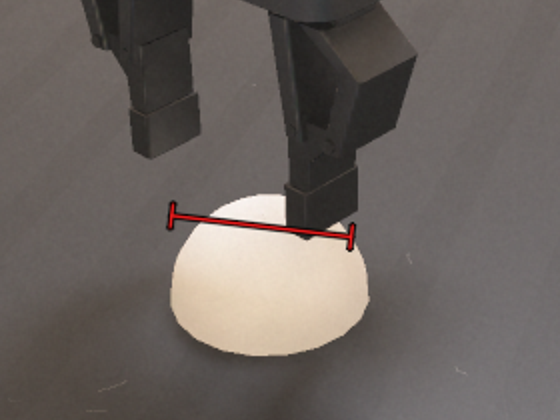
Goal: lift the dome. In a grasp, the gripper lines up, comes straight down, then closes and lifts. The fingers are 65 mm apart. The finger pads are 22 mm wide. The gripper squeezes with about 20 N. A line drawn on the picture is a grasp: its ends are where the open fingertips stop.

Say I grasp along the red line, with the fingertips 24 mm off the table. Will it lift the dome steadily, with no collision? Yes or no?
No
